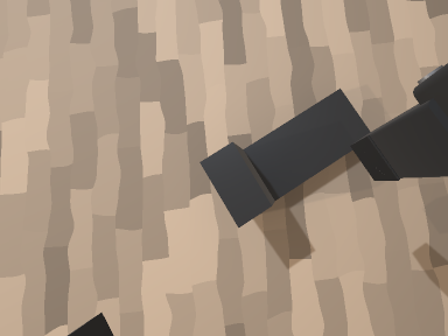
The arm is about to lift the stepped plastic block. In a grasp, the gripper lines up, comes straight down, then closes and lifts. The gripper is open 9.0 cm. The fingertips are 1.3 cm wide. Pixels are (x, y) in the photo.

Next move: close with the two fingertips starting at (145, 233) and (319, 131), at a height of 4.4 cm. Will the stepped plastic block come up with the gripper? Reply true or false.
true
